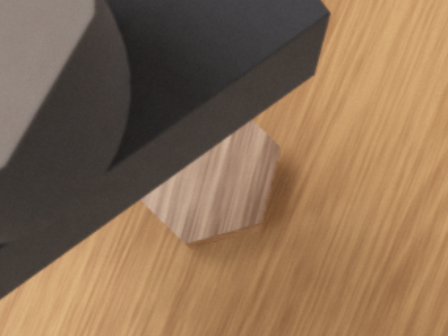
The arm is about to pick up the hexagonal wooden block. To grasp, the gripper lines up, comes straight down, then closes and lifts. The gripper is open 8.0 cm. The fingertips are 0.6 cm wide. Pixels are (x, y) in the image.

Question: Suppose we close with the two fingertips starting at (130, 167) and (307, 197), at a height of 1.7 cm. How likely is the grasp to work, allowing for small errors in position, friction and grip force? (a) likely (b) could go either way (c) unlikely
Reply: a
